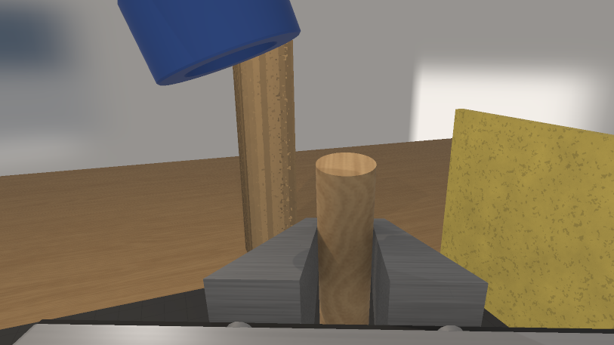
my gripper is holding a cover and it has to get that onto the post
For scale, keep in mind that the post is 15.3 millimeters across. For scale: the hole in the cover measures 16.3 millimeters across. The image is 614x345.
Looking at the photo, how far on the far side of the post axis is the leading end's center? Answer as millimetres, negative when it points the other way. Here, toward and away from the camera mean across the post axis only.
-21.1
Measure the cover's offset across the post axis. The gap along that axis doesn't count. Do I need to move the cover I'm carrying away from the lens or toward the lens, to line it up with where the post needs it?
I need to move it away from the lens.
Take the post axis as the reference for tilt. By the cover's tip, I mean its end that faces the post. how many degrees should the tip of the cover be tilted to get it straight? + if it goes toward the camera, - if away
-11°
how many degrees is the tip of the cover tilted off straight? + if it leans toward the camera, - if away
+11°
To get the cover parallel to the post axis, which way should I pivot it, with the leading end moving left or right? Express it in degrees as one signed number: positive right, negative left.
-19
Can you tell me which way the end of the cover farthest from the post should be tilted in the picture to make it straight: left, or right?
Right
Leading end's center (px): (231, 59)
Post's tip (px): (345, 163)
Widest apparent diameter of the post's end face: 61 px
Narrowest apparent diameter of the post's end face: 24 px
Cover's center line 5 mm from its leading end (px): (218, 29)
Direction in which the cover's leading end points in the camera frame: [0.34, 0.89, 0.29]
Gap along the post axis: 28.4 mm
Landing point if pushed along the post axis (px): (249, 208)
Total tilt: 22 deg
